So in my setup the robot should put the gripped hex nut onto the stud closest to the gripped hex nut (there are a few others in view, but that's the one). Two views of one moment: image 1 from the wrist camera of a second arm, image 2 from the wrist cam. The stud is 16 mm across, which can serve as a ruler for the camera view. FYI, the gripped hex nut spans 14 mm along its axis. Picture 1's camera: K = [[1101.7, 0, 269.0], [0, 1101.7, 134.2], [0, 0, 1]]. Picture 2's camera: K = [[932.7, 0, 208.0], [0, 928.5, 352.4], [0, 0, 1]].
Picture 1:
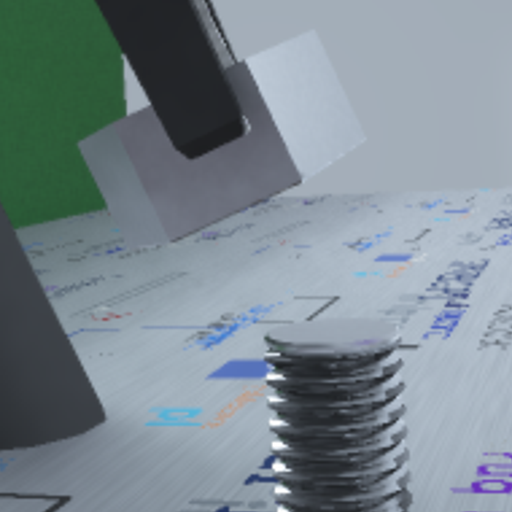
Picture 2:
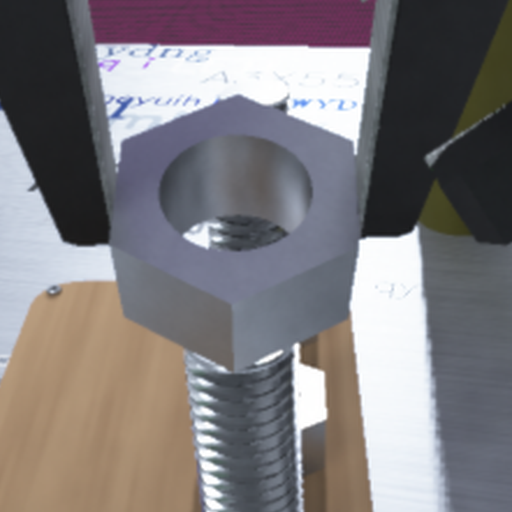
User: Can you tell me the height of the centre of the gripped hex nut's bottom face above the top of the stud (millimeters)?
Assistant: 15.7 mm
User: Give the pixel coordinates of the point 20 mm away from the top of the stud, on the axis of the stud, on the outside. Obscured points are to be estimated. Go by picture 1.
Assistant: (320, 152)
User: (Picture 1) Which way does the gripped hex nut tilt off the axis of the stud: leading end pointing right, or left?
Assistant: right
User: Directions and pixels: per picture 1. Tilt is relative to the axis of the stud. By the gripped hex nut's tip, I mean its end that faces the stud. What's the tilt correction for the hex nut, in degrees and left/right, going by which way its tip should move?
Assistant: 21.8° left
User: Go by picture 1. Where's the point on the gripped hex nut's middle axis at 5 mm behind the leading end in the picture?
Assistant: (227, 156)
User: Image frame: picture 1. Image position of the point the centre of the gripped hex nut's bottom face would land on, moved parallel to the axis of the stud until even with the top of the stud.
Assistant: (256, 335)
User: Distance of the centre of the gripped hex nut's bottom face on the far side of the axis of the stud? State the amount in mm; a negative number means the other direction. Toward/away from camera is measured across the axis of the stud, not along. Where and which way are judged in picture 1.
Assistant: -0.5
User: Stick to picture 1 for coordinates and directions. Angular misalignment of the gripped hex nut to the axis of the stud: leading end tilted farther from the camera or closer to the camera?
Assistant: farther
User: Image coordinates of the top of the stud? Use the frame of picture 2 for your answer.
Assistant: (238, 334)
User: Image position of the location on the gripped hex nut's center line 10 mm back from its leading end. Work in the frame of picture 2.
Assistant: (235, 212)
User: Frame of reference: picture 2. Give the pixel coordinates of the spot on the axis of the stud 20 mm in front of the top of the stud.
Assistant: (228, 202)
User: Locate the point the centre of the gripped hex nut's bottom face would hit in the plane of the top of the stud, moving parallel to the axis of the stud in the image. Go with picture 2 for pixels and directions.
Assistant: (244, 371)
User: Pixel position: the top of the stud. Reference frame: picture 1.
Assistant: (331, 330)
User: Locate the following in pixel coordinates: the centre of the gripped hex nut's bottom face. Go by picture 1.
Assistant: (247, 196)
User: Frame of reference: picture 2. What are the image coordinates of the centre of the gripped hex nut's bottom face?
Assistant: (236, 267)
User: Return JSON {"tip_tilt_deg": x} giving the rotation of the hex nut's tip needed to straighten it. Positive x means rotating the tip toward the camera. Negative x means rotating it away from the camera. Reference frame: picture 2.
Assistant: {"tip_tilt_deg": 21.8}
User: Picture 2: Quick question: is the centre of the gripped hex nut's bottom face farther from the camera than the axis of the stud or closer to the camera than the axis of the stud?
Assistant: closer
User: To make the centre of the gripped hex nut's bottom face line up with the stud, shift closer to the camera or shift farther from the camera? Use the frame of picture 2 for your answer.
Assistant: farther
